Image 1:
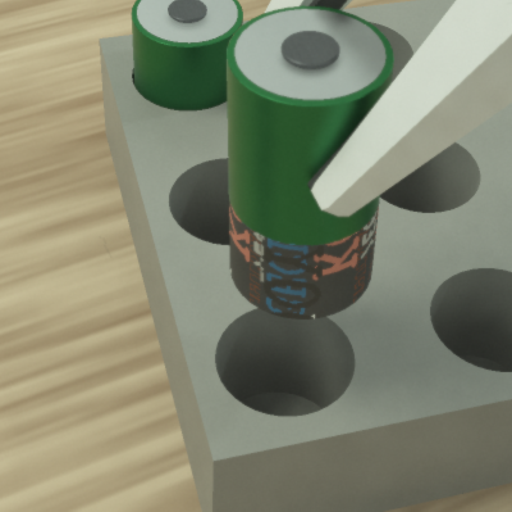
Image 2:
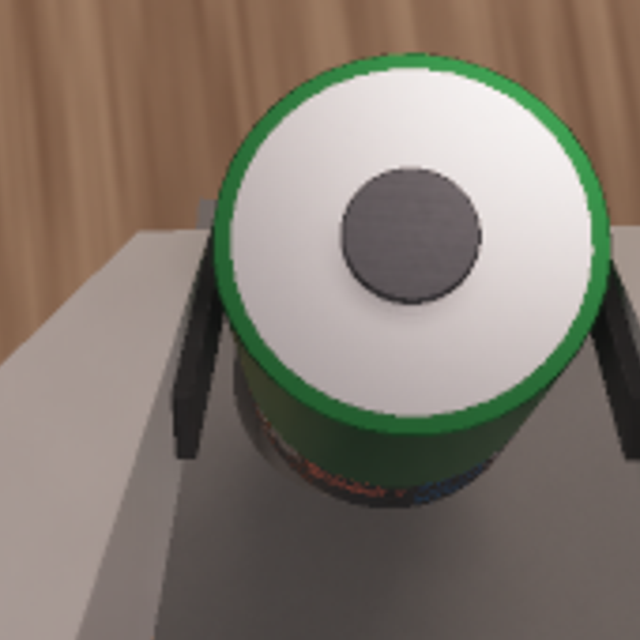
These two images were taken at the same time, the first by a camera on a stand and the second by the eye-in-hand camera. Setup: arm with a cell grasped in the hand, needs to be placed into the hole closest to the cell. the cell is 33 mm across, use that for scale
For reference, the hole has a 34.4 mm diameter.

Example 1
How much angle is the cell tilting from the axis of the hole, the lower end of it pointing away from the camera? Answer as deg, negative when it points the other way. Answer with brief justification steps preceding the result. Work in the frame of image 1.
Lower end at (301, 266)
50 mm back along its center line: (308, 96)
If it were straight, that would be at (316, 99)
The difference has a component of 2.9 px farther from the camera
At about 3.16 px/mm, that's 2.9 / 3.16 = 0.9 mm
Its upper end leans asin(0.9 / 50) = 1° that way, so its lower end points closer to the camera
Final answer: -1
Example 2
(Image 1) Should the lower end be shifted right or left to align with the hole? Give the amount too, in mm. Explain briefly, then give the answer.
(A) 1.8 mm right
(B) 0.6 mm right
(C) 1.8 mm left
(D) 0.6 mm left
Lower end at (301, 266), hole at (285, 358)
Gap along the axis ≈ 27.6 mm
Pushed straight in, it lands at (294, 341)
Its miss has a component of 7.4 px right
Scale that way ≈ 4.05 px/mm
Offset = 7.4 / 4.05 = 1.8 mm
Final answer: C
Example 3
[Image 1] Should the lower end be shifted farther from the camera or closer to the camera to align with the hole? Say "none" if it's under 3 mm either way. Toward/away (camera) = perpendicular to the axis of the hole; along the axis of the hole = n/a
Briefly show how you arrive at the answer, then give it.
Lower end at (301, 266), hole at (285, 358)
Gap along the axis ≈ 27.6 mm
Pushed straight in, it lands at (294, 341)
Its miss has a component of 17.6 px farther from the camera
Scale that way ≈ 3.21 px/mm
Offset = 17.6 / 3.21 = 5.5 mm
Final answer: closer
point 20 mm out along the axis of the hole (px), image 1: (289, 305)
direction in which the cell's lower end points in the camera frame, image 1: [-0.02, 0.72, 0.69]
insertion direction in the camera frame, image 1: [-0.06, 0.71, 0.70]
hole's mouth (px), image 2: (356, 375)
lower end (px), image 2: (387, 371)
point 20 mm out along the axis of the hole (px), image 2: (353, 350)
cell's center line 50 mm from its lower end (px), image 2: (404, 270)
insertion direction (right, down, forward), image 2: [0.10, 0.23, 0.97]
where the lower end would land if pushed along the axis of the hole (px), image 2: (387, 403)
